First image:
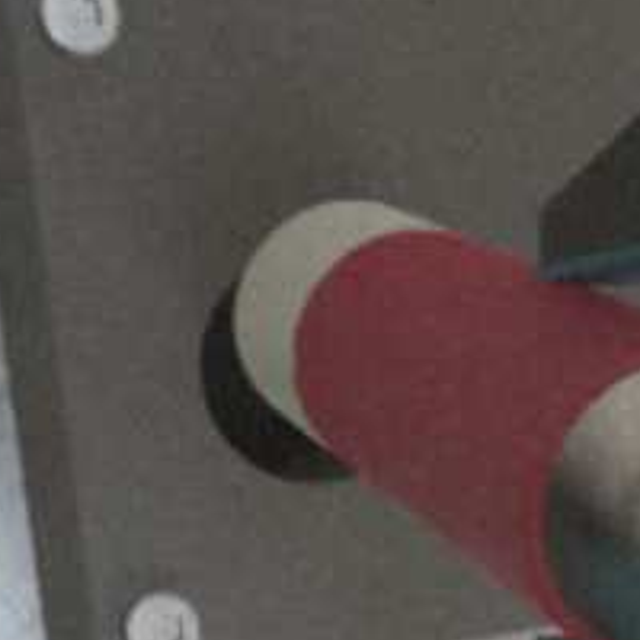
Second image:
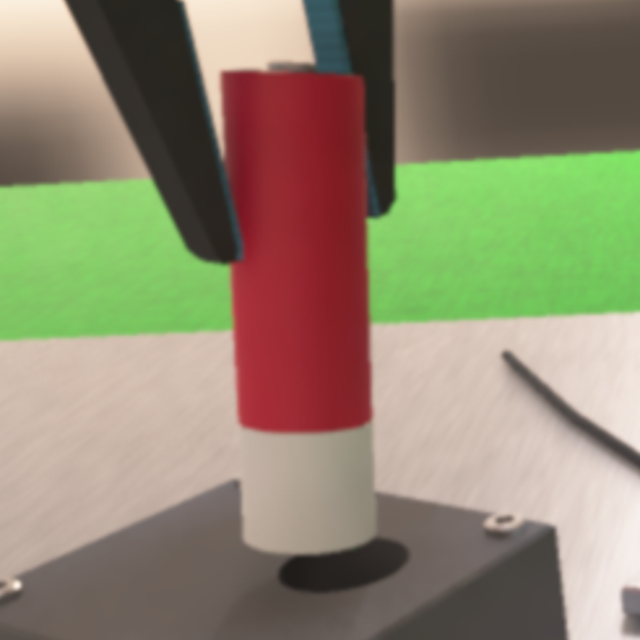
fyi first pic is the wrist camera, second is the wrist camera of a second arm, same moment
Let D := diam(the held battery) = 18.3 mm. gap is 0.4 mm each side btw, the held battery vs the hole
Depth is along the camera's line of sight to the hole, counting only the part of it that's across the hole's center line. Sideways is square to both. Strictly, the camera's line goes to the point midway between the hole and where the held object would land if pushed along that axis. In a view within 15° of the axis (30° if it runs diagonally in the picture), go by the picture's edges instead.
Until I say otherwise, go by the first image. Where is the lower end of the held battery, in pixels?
(349, 317)
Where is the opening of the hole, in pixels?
(316, 367)
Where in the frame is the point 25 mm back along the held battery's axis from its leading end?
(449, 374)
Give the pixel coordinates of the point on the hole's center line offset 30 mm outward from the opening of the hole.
(430, 375)
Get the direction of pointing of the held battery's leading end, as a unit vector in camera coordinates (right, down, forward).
[-0.39, -0.23, 0.89]
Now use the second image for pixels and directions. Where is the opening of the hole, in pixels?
(344, 563)
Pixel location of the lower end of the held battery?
(311, 537)
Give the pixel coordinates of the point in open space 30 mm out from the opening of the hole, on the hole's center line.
(310, 370)
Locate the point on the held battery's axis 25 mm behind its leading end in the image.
(304, 367)
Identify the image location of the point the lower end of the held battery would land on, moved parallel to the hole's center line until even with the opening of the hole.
(317, 572)
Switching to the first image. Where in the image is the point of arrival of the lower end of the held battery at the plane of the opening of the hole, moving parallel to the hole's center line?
(329, 316)
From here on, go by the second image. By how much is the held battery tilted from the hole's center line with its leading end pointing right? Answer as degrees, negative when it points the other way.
-7.3
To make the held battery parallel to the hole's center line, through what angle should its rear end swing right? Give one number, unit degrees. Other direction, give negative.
-7.3
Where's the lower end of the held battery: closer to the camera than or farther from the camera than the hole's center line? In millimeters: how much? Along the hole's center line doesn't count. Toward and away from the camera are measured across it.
1 mm closer
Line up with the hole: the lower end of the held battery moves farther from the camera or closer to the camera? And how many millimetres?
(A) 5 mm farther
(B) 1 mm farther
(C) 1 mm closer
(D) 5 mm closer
B
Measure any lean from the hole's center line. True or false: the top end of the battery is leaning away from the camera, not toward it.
True
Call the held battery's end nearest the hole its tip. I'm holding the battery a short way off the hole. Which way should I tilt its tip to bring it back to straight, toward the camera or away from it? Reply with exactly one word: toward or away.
away
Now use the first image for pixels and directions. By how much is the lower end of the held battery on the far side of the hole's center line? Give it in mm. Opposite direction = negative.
1
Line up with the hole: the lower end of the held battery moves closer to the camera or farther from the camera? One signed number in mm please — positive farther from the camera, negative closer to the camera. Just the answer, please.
-1
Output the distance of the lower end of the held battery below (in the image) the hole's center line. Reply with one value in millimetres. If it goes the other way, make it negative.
-4
